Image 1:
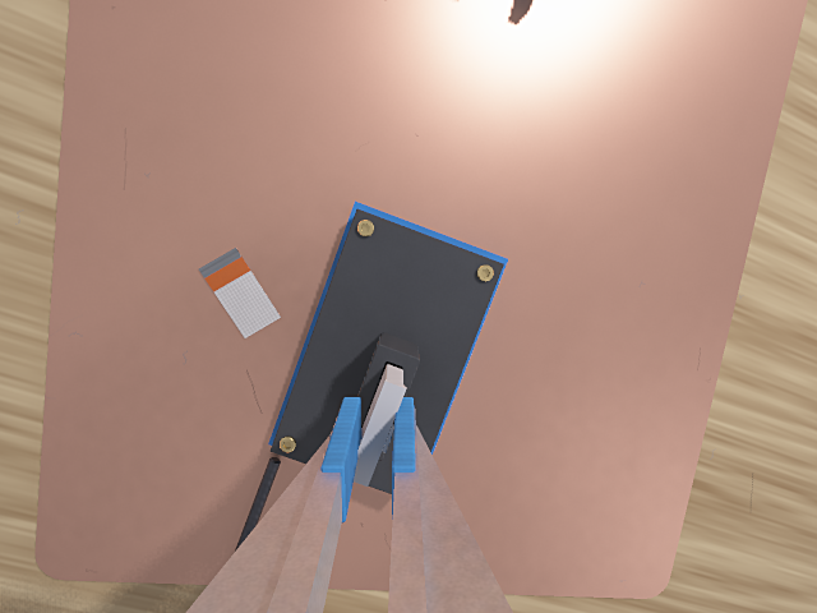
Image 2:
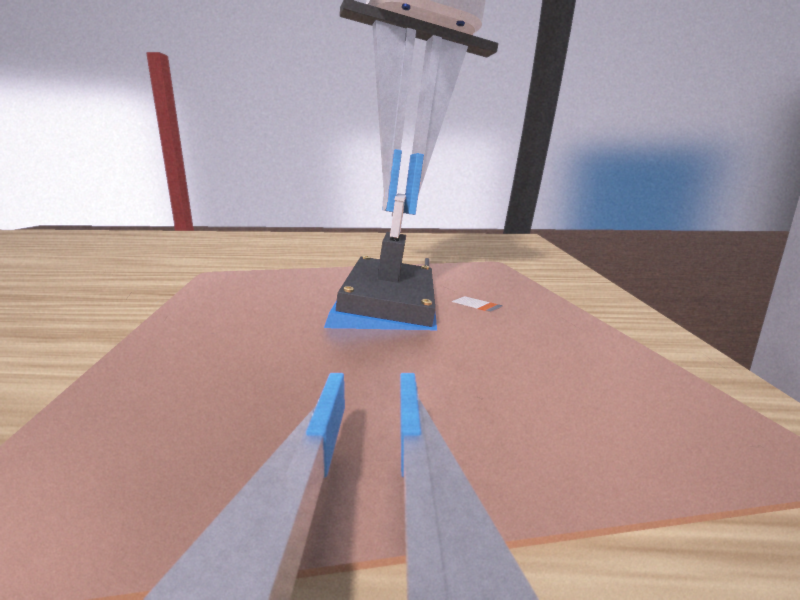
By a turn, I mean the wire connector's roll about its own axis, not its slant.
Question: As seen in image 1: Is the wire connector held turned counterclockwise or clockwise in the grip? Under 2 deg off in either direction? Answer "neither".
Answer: clockwise
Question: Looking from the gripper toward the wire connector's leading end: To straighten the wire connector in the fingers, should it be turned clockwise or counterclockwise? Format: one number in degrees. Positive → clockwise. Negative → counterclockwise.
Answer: -21
